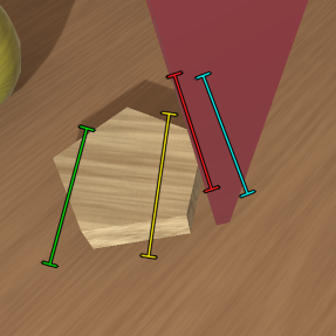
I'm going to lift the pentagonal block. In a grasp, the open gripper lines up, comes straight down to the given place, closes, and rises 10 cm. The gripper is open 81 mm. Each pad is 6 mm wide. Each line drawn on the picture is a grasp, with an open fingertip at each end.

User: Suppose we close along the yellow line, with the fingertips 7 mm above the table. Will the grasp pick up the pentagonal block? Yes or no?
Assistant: Yes
